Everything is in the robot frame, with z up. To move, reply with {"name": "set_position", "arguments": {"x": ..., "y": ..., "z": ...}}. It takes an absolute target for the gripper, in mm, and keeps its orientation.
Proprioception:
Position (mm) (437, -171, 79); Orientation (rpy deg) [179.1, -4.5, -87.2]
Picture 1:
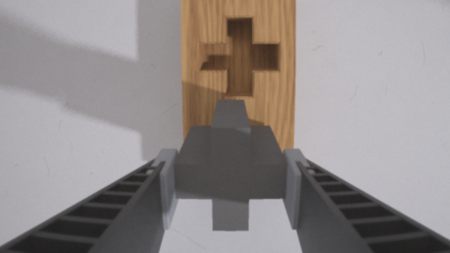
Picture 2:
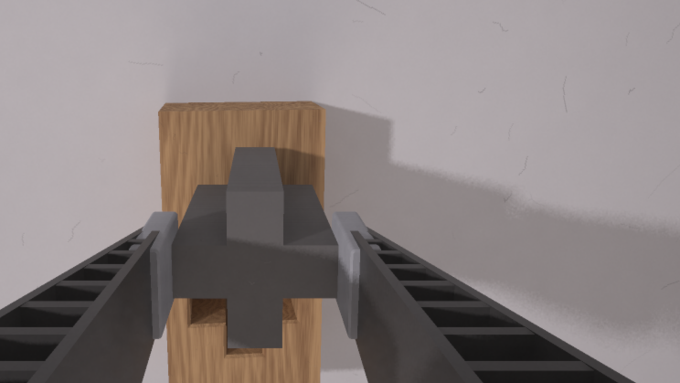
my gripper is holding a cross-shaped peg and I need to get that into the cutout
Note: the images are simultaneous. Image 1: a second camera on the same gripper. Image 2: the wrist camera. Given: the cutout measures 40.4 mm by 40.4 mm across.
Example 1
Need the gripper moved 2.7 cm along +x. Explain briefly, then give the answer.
Now at (437, -171, 79)
Move by (27, 0, 0)
x: 437 + 27 = 464
y: -171 + 0 = -171
z: 79 + 0 = 79
=> {"name": "set_position", "arguments": {"x": 464, "y": -171, "z": 79}}

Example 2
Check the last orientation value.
[179.1, -4.5, -87.2]
